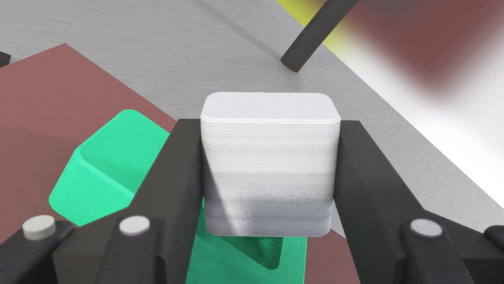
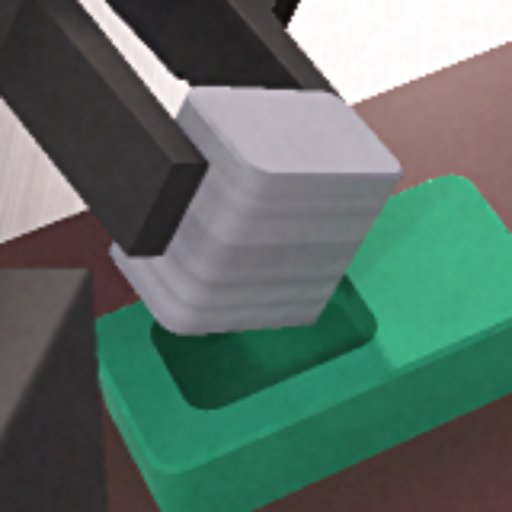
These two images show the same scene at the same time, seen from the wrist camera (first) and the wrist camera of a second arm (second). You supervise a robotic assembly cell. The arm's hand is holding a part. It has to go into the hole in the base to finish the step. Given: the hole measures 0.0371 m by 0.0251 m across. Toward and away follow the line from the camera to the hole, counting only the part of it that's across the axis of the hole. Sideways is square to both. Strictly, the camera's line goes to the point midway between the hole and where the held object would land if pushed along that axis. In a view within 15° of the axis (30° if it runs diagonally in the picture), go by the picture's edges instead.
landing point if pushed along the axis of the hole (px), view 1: [247, 236]

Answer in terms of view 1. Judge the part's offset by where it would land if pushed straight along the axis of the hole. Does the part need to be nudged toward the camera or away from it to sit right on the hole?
Away from it
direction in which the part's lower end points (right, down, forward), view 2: [-0.47, 0.72, 0.51]

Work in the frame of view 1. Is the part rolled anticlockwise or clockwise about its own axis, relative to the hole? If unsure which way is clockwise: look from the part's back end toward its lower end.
anticlockwise

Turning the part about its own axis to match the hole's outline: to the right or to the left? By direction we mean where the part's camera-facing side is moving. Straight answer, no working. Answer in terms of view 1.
left

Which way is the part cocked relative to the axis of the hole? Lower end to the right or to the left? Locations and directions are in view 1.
right

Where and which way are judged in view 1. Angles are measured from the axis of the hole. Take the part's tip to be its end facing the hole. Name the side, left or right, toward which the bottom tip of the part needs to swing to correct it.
left
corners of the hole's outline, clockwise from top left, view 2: [141, 322], [326, 244], [387, 335], [195, 419]
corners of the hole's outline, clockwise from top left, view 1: [197, 165], [285, 226], [277, 276], [173, 206]
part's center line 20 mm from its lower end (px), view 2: [262, 198]
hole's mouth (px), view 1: [234, 217]
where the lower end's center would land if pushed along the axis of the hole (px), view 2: [223, 325]
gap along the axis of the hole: 10 mm
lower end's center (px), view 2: [214, 287]
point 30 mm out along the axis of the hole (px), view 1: [291, 151]
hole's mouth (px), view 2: [263, 328]
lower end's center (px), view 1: [266, 214]
